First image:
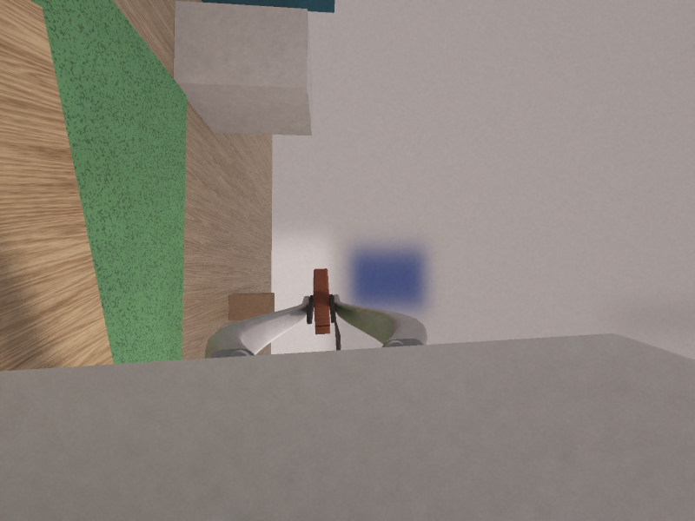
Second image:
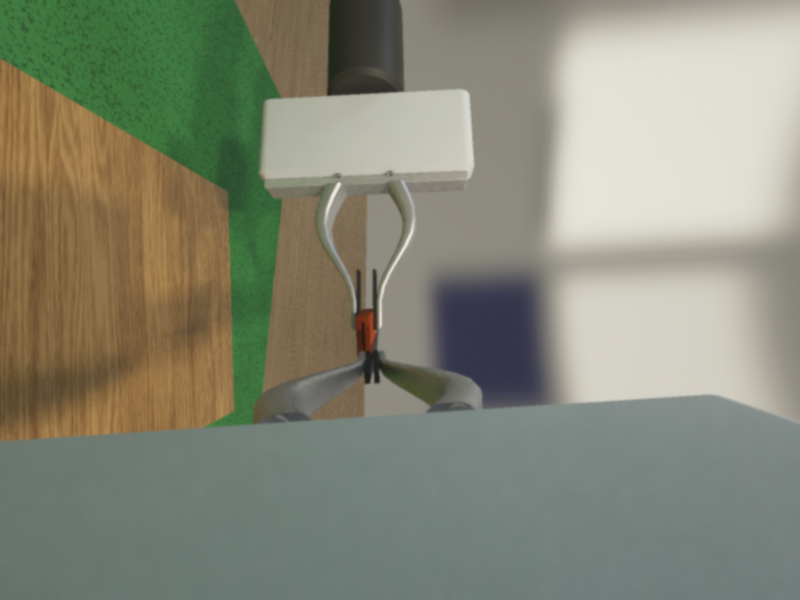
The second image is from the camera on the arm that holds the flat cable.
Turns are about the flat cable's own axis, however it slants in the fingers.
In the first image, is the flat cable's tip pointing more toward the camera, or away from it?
Toward

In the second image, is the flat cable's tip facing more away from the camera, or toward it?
Away

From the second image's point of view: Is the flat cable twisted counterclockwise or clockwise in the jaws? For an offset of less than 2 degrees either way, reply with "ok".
Clockwise

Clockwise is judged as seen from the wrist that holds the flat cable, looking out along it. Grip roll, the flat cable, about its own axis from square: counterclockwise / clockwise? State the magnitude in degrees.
6 degrees clockwise
